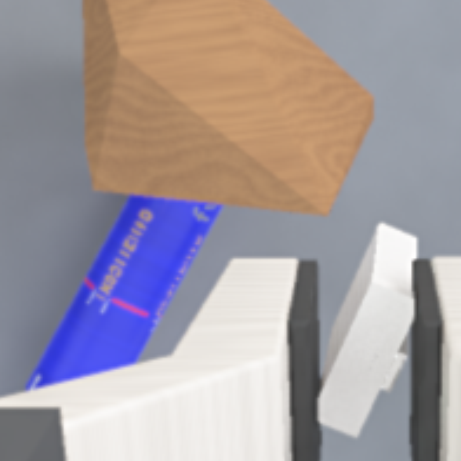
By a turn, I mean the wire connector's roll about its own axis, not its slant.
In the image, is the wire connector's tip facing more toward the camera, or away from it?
Away
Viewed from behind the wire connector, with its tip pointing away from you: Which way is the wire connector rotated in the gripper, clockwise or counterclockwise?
Clockwise
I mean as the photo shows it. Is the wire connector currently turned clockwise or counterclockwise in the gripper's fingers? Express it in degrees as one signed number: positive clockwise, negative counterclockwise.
23.4
